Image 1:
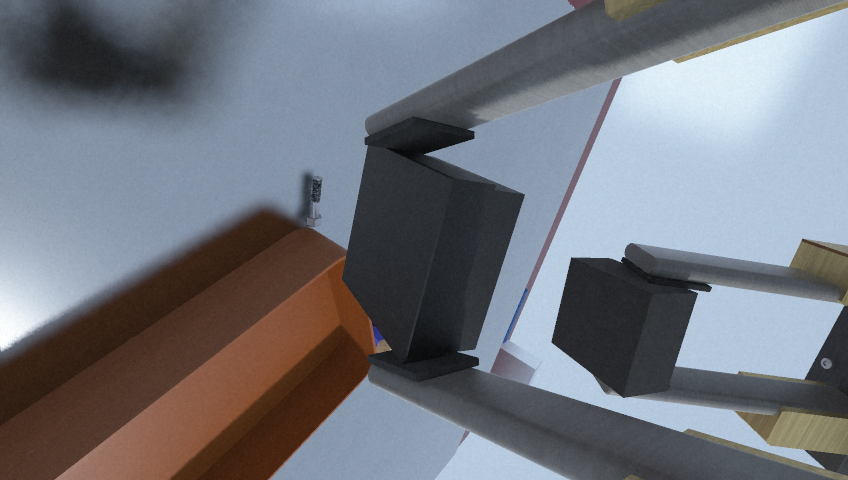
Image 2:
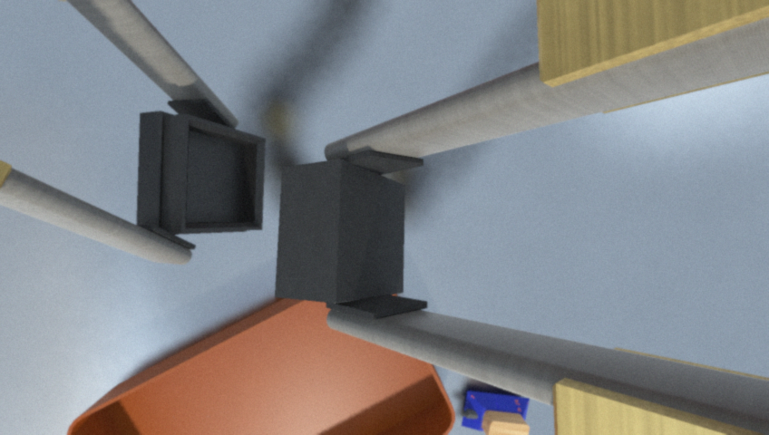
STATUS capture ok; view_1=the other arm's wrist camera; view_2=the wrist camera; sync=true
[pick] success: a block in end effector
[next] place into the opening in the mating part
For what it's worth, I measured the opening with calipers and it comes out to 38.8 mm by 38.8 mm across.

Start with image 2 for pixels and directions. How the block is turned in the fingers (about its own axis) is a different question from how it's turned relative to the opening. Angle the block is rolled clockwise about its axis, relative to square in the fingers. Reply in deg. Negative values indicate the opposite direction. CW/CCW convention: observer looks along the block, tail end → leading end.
5

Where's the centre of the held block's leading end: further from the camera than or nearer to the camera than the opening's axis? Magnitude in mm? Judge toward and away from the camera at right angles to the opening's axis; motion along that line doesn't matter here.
nearer, 19.3 mm

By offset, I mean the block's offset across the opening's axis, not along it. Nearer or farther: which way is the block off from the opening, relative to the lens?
Nearer

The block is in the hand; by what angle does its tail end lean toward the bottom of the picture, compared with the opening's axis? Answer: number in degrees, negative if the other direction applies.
-4

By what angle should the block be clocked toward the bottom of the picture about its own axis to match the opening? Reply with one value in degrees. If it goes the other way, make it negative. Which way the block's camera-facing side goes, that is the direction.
6

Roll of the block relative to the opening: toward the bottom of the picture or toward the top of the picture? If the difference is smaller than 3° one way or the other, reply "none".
up

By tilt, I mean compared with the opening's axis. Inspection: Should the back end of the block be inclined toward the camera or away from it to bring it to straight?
The back end should be inclined 9° away from the camera.

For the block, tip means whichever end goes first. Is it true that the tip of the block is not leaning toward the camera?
Yes

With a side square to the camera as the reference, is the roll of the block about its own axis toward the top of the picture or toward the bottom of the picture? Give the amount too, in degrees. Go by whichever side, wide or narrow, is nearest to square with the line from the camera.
up, 4°
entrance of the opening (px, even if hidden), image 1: (452, 244)
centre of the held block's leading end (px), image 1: (594, 321)
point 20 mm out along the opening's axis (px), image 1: (499, 246)
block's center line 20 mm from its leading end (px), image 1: (633, 319)
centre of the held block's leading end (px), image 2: (320, 235)
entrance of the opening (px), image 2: (229, 179)
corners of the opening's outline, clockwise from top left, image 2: (193, 125), (260, 144), (257, 222), (189, 223)
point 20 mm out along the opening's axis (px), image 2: (265, 179)
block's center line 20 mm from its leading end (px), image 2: (370, 234)
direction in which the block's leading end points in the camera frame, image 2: [-0.86, 0.03, 0.50]
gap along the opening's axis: 59.4 mm
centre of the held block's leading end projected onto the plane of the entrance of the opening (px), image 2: (191, 226)
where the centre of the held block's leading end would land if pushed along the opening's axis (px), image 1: (468, 334)
